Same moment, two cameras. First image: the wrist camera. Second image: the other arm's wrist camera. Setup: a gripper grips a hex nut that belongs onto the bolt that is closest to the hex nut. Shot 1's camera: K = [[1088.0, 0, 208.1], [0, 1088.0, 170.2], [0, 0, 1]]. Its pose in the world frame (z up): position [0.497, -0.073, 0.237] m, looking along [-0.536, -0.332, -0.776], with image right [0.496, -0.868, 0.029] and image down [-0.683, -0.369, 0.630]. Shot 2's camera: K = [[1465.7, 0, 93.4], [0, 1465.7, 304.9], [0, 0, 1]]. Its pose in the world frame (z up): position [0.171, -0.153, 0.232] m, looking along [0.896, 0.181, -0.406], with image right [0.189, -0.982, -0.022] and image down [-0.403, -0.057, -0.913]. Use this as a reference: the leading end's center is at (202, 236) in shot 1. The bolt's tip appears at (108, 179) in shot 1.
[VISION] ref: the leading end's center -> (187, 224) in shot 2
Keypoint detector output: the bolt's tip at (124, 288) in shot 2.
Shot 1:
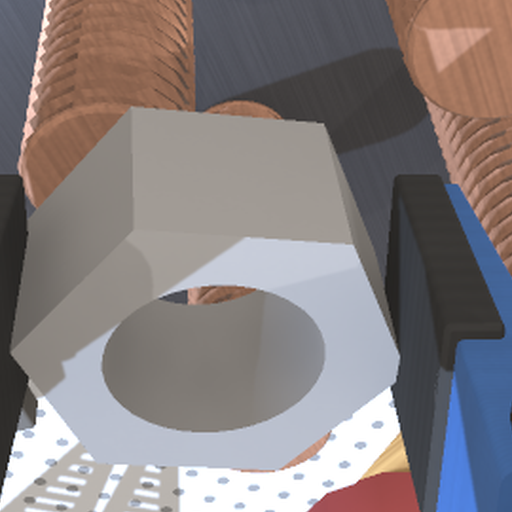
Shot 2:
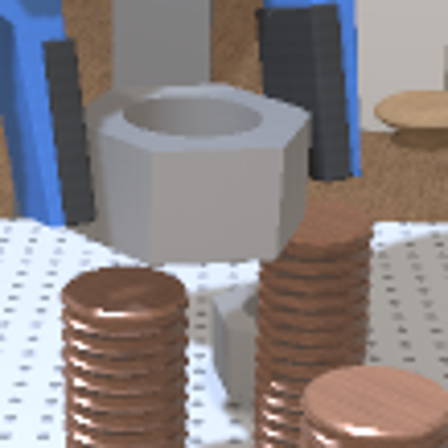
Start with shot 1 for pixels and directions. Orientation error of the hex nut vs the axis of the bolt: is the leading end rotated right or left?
Left
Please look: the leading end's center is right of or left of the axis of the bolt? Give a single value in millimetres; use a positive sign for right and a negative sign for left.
12.1
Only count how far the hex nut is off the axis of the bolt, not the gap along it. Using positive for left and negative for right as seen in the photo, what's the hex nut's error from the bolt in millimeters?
-12.1 mm
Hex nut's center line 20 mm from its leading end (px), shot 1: (213, 360)
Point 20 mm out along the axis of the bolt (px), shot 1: (101, 287)
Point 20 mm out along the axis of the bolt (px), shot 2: (122, 184)
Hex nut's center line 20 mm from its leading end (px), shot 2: (192, 118)
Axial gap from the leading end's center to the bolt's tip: 10.9 mm
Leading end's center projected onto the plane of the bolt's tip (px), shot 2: (186, 279)
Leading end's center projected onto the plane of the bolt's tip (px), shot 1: (200, 180)
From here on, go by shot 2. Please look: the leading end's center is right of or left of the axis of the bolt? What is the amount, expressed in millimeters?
Right, 11.5 mm
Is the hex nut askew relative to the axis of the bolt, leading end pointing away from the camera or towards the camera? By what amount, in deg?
Away, 0.1 degrees
